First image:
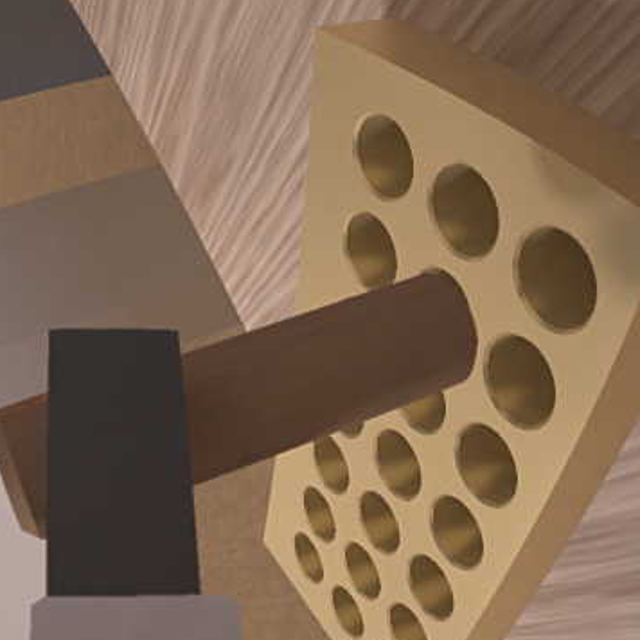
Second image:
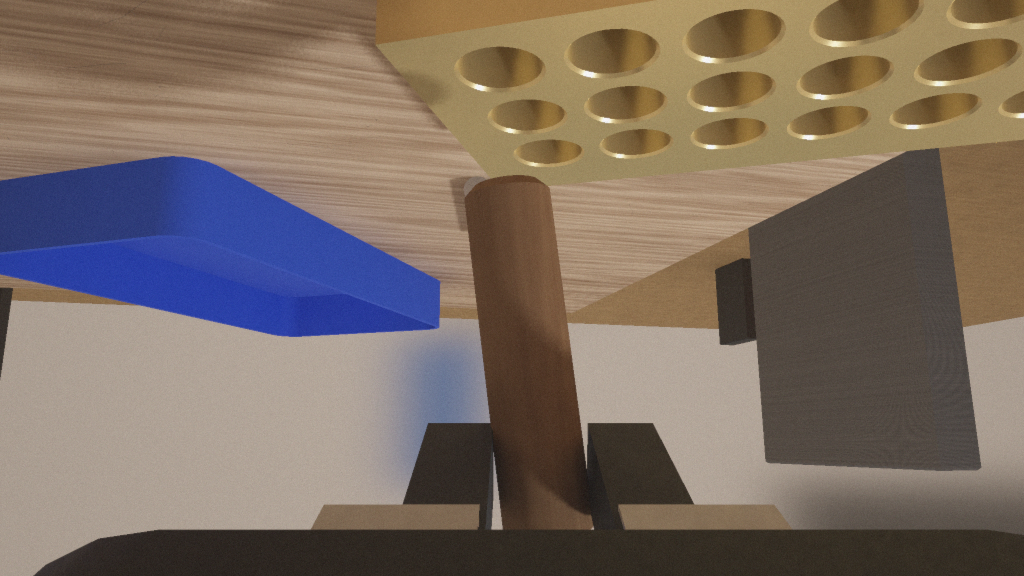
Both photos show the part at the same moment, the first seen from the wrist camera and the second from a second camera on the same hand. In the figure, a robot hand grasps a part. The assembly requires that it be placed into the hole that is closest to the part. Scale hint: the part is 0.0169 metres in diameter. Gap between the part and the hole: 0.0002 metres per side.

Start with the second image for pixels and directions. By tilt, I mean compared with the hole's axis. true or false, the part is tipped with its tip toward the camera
true

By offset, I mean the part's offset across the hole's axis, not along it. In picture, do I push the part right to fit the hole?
No

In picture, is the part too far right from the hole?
Yes

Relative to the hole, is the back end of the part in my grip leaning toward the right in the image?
Yes

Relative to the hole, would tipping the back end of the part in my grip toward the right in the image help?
No
